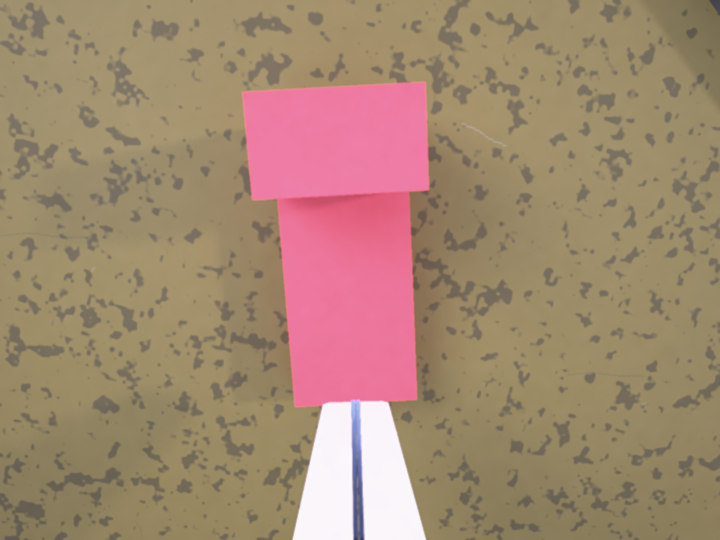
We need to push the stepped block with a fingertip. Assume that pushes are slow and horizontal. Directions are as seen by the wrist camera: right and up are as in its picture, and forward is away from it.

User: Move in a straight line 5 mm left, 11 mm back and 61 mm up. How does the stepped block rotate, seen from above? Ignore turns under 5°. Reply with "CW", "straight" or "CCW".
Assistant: straight

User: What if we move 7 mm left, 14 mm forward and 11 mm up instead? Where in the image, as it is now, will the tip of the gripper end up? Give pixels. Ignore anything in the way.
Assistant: (332, 360)

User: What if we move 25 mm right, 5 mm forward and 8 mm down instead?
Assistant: (447, 434)

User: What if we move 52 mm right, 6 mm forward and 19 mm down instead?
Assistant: (546, 473)
